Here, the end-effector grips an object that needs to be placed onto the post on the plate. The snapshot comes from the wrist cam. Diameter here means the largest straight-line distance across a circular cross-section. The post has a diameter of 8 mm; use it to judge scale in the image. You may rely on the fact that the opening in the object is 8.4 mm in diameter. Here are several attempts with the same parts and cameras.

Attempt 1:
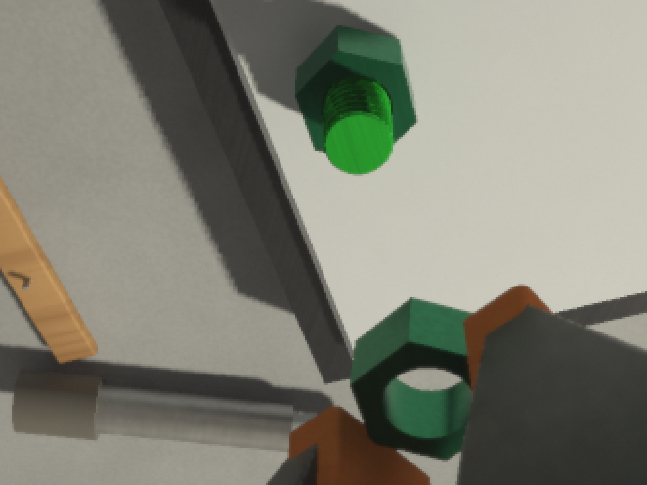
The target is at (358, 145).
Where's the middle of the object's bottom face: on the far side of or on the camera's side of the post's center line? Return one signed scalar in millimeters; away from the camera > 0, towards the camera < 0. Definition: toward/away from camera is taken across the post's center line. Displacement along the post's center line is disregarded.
+7
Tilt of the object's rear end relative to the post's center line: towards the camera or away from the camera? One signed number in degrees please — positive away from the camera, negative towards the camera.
-4
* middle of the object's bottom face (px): (430, 357)
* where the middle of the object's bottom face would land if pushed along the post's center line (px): (412, 194)

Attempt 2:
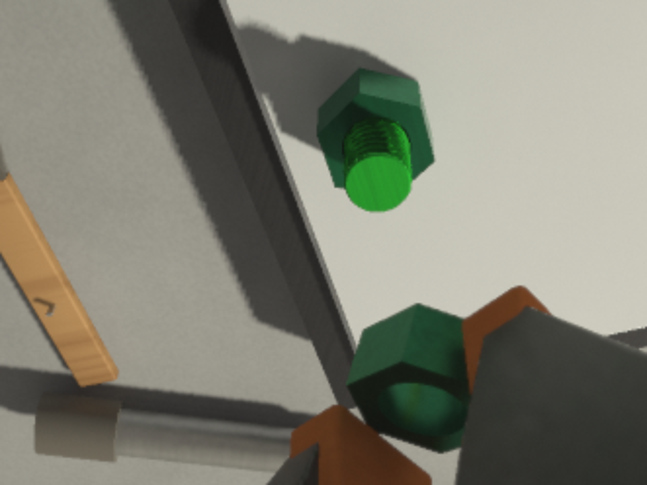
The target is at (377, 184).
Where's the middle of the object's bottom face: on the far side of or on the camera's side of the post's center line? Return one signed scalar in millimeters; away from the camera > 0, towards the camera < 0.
+1
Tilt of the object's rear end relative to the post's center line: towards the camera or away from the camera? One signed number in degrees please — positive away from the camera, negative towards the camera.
+12
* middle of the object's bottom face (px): (437, 351)
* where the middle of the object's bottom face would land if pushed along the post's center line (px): (422, 190)

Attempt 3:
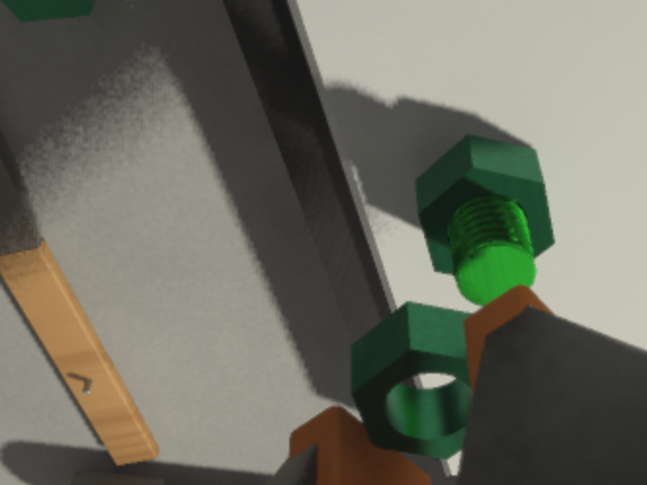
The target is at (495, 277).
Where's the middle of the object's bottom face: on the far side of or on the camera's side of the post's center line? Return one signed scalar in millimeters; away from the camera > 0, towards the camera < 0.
+4
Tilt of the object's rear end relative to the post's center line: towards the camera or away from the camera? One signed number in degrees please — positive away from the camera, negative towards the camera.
+1
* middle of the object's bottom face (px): (425, 356)
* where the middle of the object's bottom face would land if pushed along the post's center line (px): (422, 318)

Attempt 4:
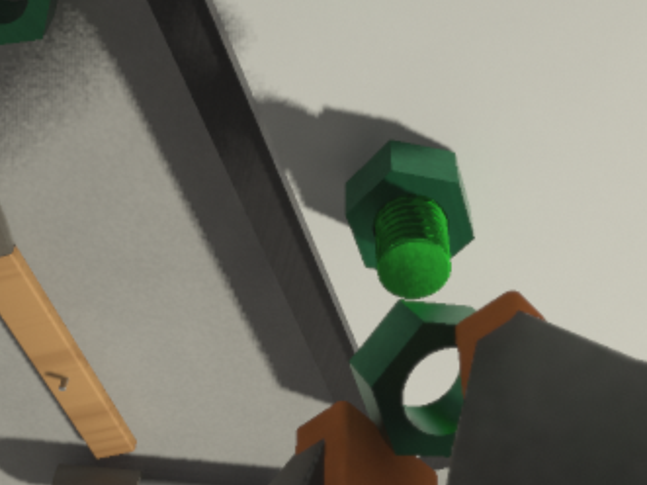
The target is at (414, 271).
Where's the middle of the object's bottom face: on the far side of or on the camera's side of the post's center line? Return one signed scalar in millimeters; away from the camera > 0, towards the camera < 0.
+1
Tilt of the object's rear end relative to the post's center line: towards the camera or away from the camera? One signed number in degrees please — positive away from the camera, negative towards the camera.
-18
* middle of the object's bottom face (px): (420, 365)
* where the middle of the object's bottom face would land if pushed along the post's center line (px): (414, 282)

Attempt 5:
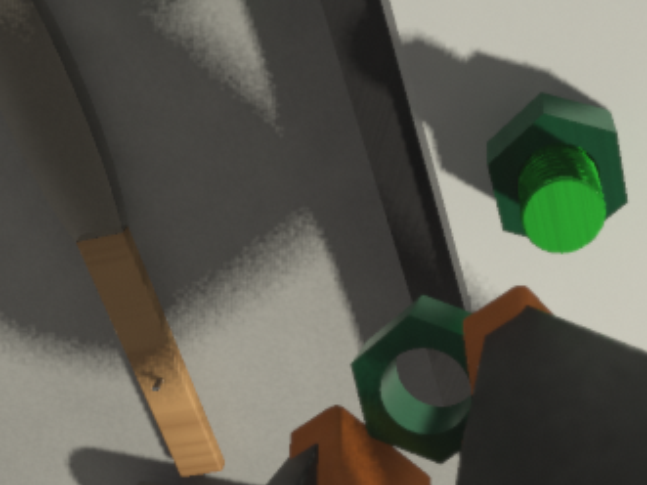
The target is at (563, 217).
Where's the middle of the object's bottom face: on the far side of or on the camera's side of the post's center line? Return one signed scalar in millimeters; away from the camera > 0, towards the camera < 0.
+12
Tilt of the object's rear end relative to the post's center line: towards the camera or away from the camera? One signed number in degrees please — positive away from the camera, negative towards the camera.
-13
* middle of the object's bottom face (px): (438, 366)
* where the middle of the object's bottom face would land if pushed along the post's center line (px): (440, 331)

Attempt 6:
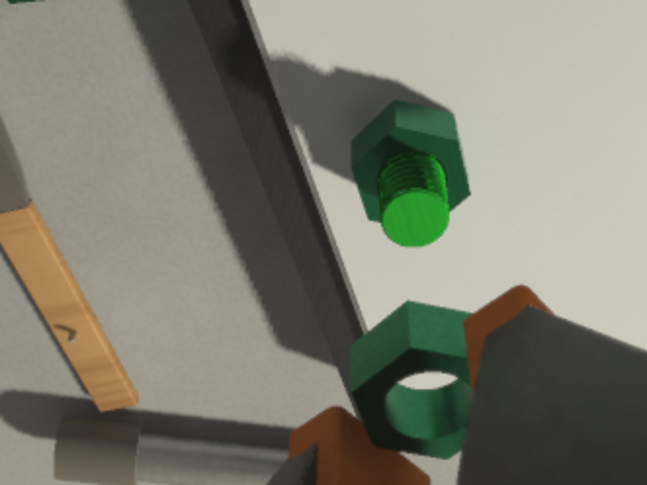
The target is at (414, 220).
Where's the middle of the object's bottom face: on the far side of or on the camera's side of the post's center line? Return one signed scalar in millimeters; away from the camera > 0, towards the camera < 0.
0
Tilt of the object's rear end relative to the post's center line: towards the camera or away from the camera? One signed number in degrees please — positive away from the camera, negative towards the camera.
0
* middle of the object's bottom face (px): (426, 357)
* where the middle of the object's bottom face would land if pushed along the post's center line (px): (414, 220)

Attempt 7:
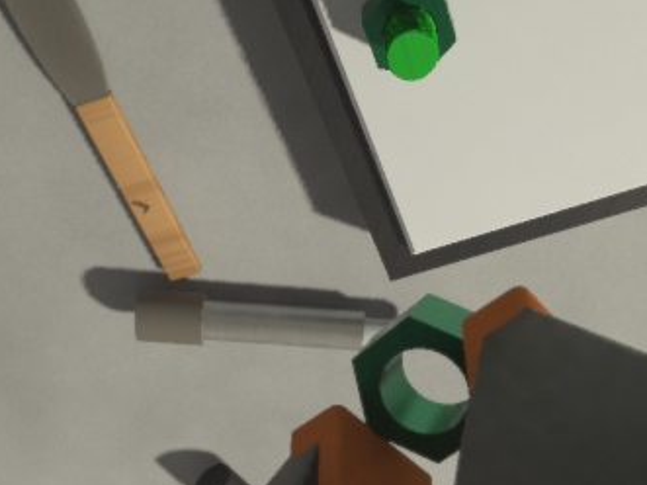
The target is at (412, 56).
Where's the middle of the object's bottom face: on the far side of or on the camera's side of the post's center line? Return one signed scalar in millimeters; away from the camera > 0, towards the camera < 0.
0
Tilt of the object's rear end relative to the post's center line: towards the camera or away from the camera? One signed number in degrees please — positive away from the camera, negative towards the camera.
-21
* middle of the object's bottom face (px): (443, 364)
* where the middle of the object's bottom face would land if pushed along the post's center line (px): (412, 56)

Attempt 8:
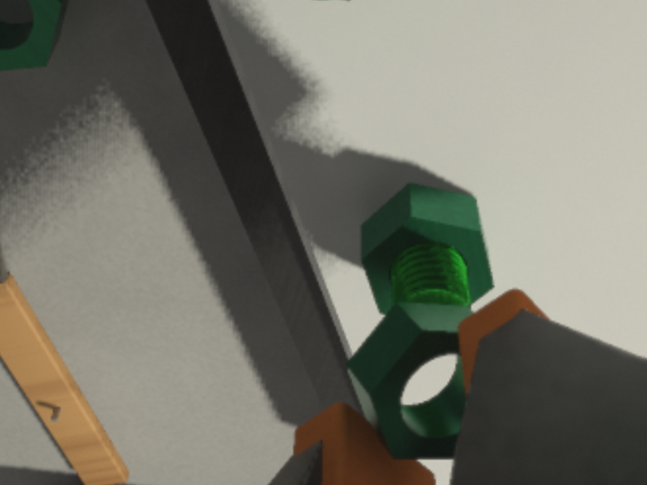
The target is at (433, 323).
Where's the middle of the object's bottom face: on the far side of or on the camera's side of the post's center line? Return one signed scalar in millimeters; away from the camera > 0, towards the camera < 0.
0
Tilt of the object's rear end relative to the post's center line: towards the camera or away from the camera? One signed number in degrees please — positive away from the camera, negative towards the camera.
-13
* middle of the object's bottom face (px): (416, 365)
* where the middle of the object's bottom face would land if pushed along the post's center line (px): (413, 325)
